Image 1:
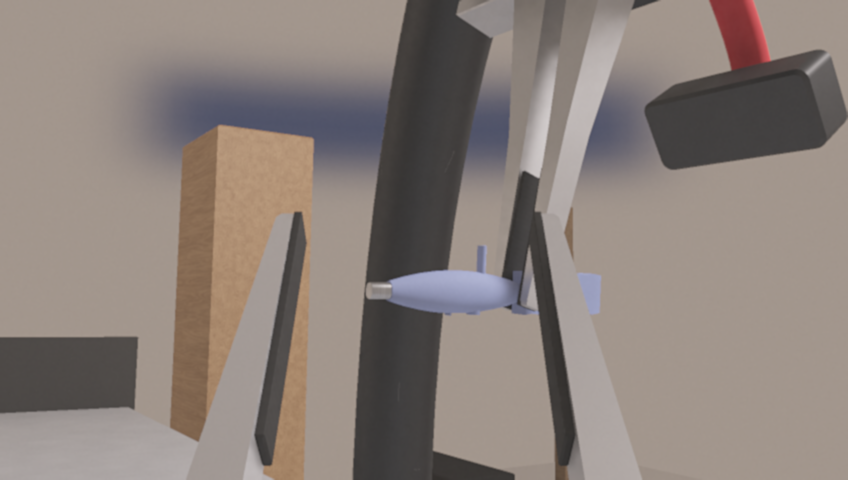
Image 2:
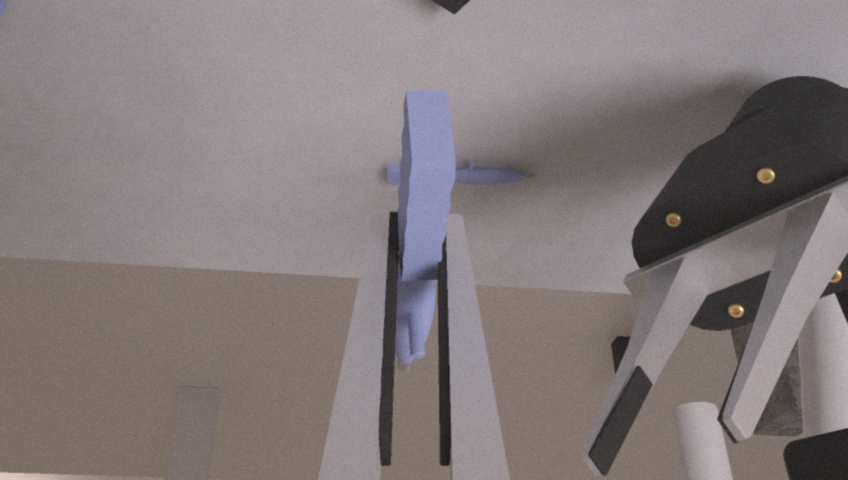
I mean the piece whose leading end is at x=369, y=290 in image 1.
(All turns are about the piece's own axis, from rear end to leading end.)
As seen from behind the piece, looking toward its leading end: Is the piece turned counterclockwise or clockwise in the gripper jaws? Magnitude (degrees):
4° counterclockwise
